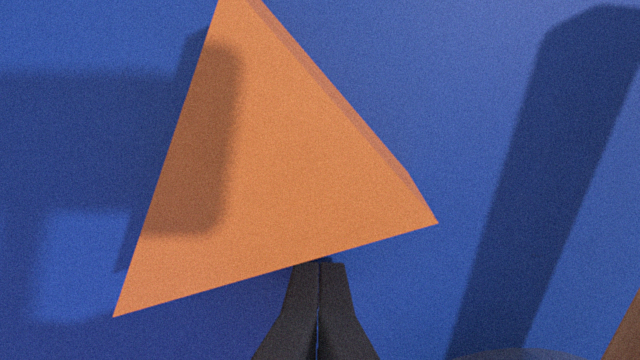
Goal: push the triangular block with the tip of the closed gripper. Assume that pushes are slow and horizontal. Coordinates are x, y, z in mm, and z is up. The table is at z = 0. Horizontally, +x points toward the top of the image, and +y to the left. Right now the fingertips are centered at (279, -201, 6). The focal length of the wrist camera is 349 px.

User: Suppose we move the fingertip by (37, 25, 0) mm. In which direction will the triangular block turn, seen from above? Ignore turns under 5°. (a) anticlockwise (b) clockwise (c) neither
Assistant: b

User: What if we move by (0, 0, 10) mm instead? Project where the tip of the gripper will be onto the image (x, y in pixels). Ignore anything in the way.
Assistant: (318, 305)

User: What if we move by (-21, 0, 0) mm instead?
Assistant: (318, 329)
